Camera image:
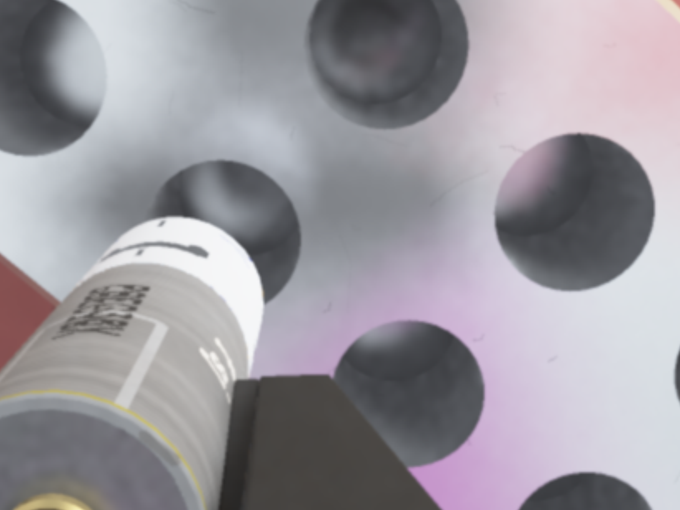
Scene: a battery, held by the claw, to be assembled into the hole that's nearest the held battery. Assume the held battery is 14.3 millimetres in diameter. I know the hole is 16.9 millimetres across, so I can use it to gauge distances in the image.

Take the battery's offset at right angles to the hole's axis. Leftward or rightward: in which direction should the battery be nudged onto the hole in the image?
Rightward

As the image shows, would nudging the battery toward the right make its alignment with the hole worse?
No

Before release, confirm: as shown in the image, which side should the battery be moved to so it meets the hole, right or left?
Right
